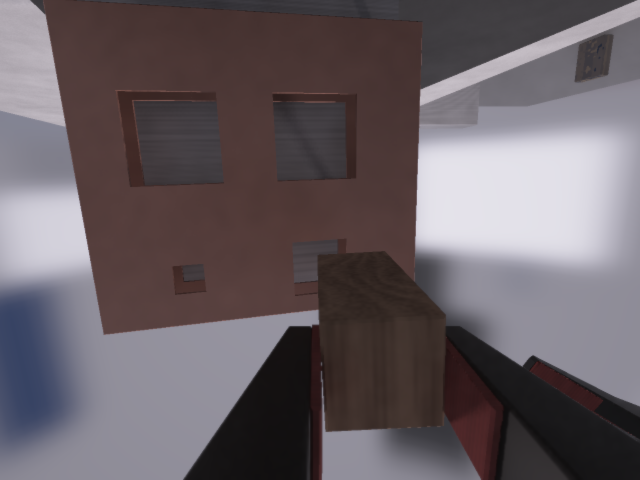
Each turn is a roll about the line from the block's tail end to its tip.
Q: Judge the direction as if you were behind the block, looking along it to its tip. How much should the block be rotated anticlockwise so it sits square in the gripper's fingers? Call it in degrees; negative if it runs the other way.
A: -3
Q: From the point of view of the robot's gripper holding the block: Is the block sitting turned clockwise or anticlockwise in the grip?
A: anticlockwise
